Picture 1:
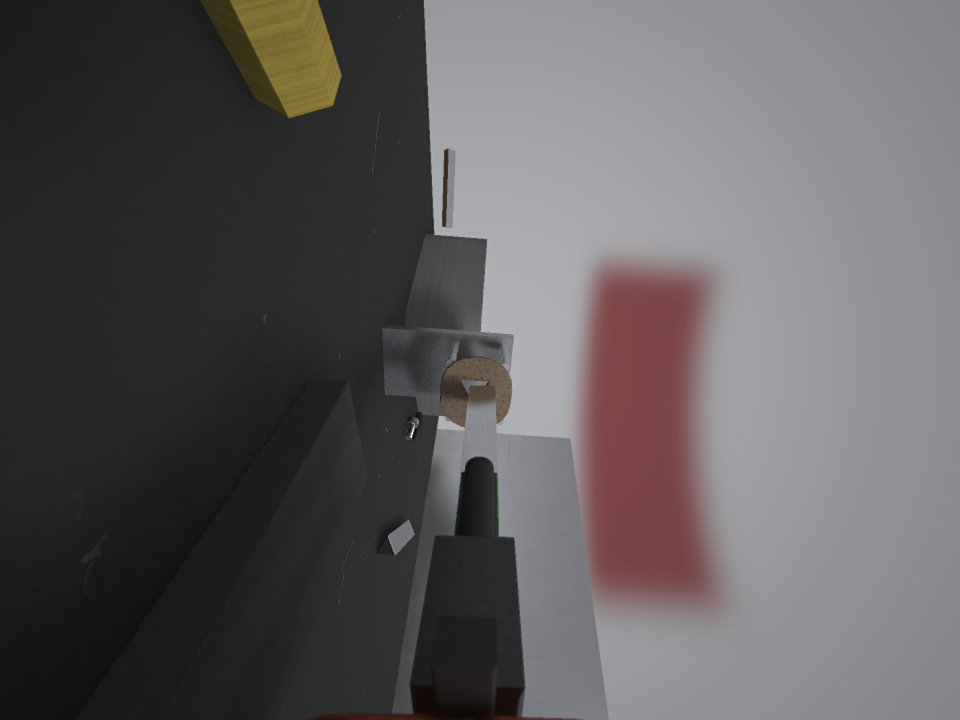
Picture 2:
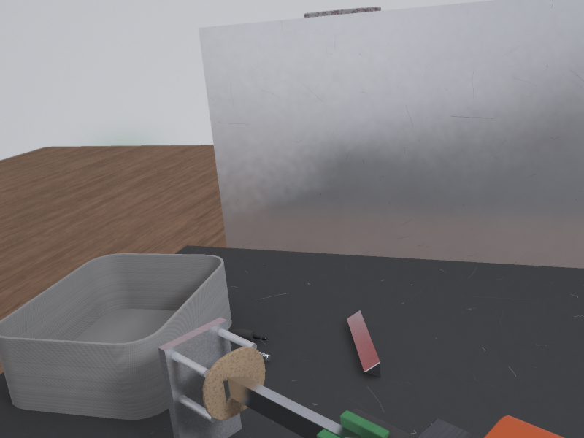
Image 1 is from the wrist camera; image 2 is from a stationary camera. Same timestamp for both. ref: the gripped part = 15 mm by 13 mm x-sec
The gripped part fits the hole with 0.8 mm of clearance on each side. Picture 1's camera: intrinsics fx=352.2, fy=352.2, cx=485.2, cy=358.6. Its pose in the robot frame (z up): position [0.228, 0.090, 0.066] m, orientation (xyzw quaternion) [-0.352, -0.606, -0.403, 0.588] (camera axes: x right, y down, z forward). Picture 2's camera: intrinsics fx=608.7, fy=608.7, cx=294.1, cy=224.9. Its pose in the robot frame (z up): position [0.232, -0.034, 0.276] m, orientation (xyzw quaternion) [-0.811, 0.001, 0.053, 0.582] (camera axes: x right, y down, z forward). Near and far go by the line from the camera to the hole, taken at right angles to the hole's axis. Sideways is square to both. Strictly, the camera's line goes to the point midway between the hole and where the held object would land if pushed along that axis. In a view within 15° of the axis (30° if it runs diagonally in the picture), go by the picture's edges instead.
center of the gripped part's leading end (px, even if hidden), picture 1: (482, 391)
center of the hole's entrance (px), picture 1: (473, 388)
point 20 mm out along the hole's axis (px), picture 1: (472, 405)
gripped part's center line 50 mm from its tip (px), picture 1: (480, 444)
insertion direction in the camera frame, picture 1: [0.01, -0.39, 0.92]
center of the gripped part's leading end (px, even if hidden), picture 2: (233, 383)
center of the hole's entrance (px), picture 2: (231, 389)
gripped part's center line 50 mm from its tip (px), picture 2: (291, 413)
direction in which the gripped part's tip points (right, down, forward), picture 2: [-0.71, -0.16, 0.68]
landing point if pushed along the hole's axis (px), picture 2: (230, 381)
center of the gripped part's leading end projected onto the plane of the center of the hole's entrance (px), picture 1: (482, 389)

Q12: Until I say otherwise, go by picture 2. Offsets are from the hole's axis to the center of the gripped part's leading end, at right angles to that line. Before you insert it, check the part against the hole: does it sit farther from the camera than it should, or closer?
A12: Closer

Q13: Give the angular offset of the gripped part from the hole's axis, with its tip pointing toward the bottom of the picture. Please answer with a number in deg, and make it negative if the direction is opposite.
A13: 1
